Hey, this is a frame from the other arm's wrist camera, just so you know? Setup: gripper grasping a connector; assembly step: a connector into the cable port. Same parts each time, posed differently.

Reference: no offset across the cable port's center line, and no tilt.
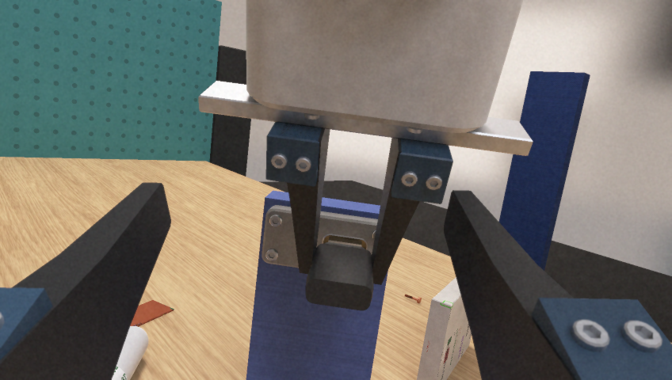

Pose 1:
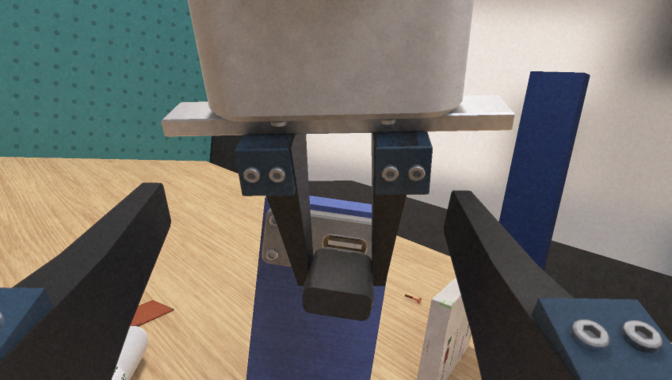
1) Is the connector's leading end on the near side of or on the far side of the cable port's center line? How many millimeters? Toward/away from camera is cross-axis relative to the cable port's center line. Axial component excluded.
0 mm
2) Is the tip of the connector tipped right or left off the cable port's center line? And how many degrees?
0 degrees
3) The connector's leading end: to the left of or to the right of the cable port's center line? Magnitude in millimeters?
0 mm
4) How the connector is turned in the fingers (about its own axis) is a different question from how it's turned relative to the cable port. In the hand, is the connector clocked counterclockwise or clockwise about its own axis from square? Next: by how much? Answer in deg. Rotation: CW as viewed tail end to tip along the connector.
clockwise, 9 degrees
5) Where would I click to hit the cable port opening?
(344, 245)
